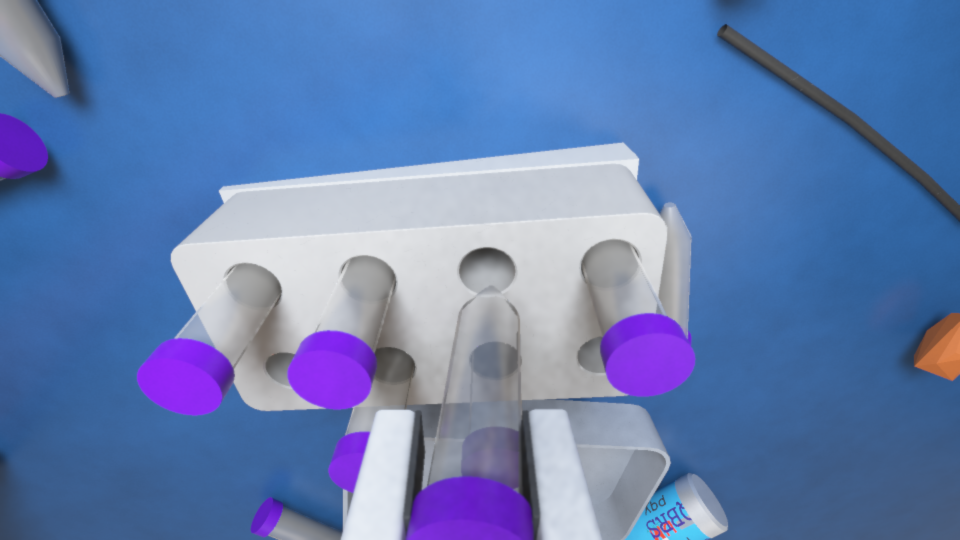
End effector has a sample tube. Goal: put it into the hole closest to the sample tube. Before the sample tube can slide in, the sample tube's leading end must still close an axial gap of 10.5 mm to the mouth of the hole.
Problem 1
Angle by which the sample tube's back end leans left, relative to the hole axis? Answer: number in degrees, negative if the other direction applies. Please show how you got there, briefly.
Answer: Tip at [491, 291]
50 mm back along its center line: [482, 399]
If it were straight, that would be at [491, 409]
The difference has a component of 9.5 px left
At about 4.06 px/mm, that's 9.5 / 4.06 = 2.3 mm
Its back end leans asin(2.3 / 50) = 3° that way, so its tip points right
Answer: +3

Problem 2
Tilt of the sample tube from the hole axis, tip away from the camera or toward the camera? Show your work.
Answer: Tip at [491, 291]
50 mm back along its center line: [482, 399]
If it were straight, that would be at [491, 409]
The difference has a component of 8.9 px toward the camera
At about 2.76 px/mm, that's 8.9 / 2.76 = 3.2 mm
Its back end leans asin(3.2 / 50) = 4° that way, so its tip points away from the camera
Answer: Away
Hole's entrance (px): [487, 273]
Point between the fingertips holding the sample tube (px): [471, 431]
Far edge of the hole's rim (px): [487, 295]
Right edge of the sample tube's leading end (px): [498, 291]
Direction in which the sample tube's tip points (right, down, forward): [0.07, -0.49, 0.87]
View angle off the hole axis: 34 deg
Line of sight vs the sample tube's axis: 32 deg
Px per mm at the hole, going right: 2.8
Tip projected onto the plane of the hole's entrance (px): [491, 274]
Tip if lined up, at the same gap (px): [486, 290]
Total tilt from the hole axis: 5 deg
